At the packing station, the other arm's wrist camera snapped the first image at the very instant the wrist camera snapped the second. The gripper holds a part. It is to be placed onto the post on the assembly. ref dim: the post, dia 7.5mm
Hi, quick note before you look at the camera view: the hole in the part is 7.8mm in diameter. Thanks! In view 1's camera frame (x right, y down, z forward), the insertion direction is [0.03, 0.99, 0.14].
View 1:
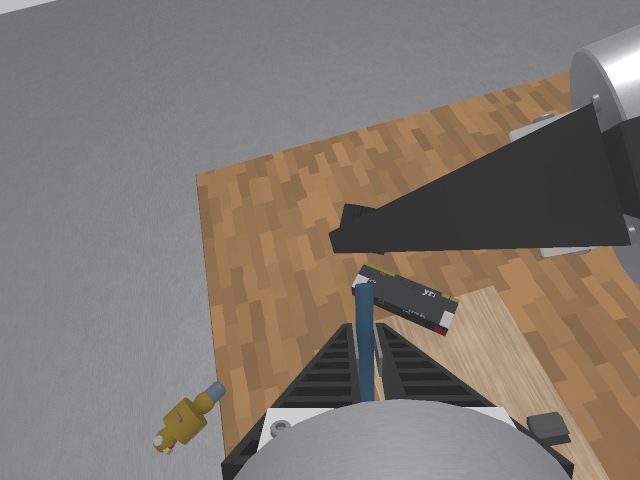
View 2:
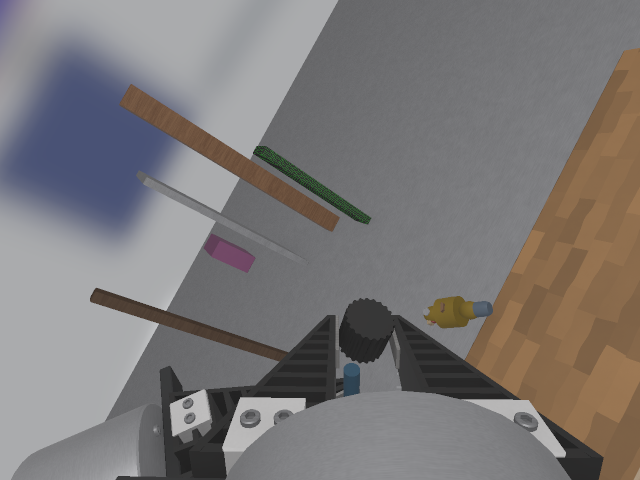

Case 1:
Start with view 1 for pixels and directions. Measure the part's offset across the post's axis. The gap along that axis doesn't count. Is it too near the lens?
No
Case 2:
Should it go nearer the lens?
Yes
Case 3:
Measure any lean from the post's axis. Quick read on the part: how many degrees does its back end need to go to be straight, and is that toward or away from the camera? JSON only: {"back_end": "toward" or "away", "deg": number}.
{"back_end": "toward", "deg": 8}
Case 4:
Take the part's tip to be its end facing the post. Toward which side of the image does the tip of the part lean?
Left
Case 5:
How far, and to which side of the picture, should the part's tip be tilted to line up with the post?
13° to the right
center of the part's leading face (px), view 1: (359, 249)
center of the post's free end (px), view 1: (363, 285)
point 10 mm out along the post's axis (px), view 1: (363, 261)
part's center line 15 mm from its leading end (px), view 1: (367, 214)
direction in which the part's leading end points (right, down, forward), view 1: [-0.21, 0.98, 0.02]
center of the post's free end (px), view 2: (351, 369)
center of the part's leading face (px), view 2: (360, 341)
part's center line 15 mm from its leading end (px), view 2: (368, 321)
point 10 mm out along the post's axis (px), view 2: (351, 354)
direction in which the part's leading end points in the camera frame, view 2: [-0.17, 0.74, 0.66]
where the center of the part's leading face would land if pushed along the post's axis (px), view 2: (359, 364)
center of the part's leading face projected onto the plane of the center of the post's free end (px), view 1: (360, 282)
